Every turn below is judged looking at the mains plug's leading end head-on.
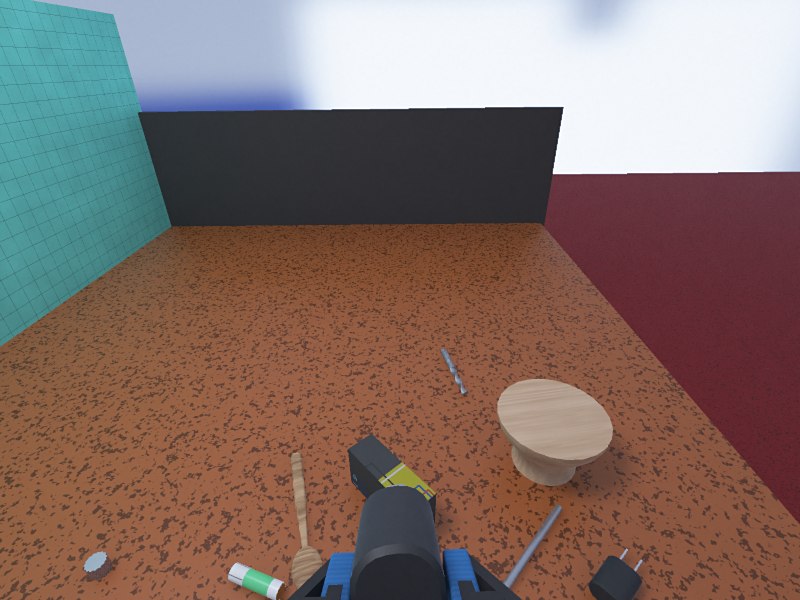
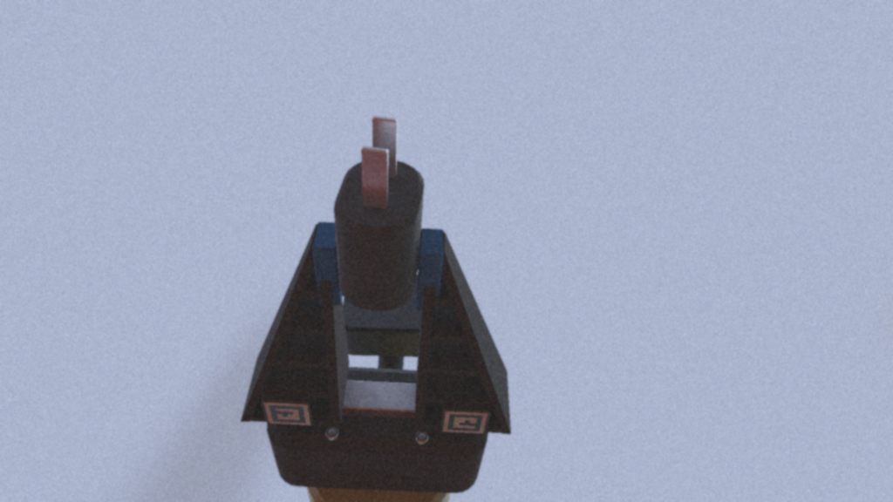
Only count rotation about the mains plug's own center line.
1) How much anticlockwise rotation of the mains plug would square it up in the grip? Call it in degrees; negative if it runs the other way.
+6
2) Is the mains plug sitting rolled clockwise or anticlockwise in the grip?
Clockwise
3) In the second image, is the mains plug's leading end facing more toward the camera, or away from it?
Toward
